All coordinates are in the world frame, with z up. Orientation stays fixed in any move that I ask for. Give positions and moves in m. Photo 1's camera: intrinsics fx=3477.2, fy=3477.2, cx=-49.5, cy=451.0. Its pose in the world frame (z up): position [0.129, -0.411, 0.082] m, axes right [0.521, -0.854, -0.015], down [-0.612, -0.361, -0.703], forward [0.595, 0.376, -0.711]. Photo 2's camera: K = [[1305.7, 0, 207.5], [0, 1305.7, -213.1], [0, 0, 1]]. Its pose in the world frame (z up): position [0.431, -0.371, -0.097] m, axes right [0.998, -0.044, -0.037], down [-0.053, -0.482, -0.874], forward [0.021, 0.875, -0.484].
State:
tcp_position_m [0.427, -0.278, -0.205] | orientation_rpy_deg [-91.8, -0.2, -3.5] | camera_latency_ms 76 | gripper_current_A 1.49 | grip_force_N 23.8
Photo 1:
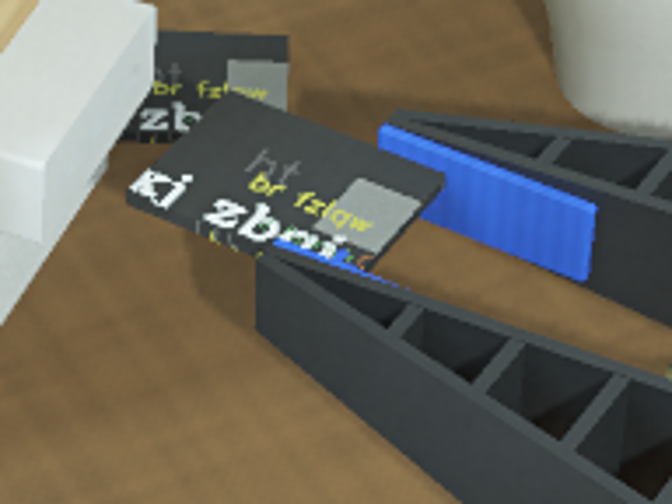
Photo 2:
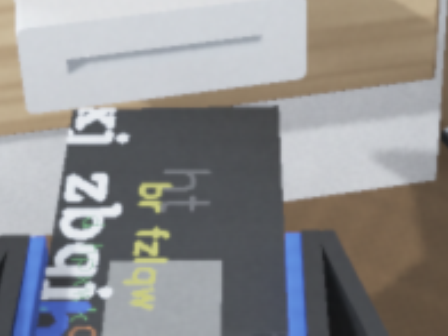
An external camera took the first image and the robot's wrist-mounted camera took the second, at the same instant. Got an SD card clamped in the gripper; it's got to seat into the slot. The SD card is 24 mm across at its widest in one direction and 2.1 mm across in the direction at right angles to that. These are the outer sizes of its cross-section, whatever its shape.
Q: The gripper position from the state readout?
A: [0.427, -0.278, -0.205]
